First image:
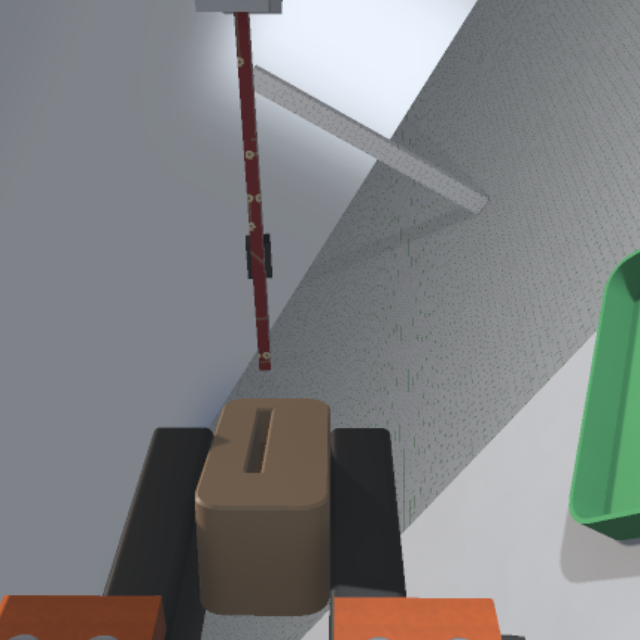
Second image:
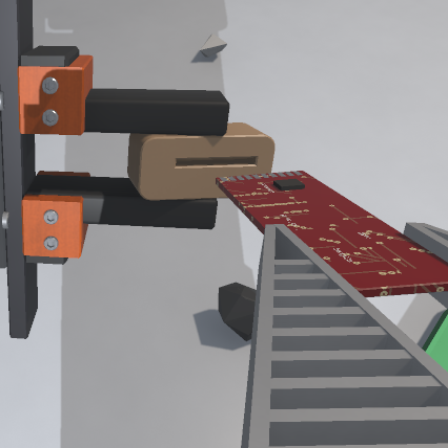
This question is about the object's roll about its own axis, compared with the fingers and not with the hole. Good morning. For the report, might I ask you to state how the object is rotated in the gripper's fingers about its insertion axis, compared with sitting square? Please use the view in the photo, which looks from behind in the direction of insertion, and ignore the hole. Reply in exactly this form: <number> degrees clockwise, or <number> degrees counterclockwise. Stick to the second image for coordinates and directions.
5 degrees counterclockwise
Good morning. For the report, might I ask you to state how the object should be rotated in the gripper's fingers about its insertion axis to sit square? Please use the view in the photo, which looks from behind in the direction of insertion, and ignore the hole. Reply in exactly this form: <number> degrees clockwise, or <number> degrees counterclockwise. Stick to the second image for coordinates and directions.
5 degrees clockwise
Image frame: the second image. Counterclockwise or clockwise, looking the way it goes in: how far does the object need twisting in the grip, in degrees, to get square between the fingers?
clockwise, 5 degrees
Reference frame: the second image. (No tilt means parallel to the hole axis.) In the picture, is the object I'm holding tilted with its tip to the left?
No
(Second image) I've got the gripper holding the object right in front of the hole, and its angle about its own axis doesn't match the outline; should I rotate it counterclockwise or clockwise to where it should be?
Rotate it 5° clockwise.
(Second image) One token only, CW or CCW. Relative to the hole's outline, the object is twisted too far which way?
CCW
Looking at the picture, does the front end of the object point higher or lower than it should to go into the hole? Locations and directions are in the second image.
lower
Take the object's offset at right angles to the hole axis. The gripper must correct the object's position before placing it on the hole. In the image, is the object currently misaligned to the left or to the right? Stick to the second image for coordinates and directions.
To the right
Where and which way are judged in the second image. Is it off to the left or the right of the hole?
right
